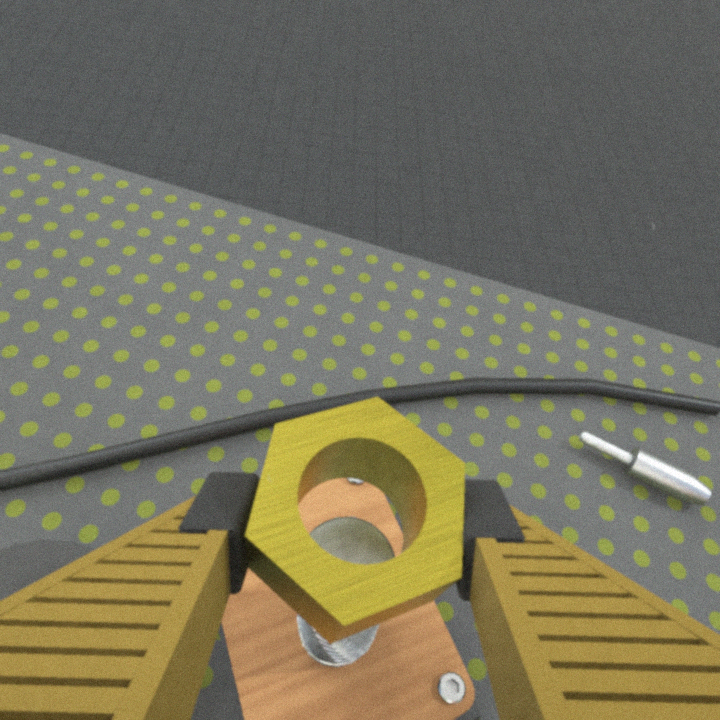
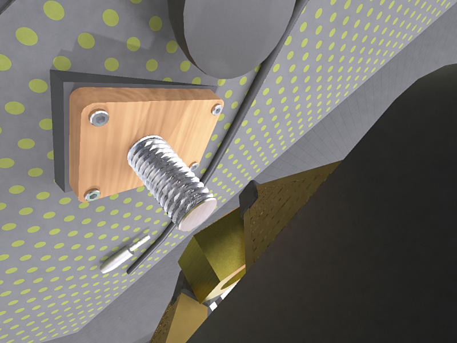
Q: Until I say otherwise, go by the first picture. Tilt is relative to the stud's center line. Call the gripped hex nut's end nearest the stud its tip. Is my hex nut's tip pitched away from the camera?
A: Yes.
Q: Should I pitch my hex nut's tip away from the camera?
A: No.
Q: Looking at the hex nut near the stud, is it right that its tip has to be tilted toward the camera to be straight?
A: Yes
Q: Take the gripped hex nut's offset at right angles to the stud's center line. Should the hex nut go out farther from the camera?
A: No
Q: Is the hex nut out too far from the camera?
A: Yes
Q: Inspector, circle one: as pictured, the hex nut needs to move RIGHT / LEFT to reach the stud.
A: Right
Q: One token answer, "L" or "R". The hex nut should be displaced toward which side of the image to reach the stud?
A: R
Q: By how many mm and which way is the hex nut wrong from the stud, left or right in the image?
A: 0.8 mm left
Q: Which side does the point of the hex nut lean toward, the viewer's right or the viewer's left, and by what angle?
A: The viewer's left, 5°
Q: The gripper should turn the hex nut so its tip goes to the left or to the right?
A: So the tip goes to the right.
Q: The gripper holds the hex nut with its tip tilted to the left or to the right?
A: The tip is tilted to the left.
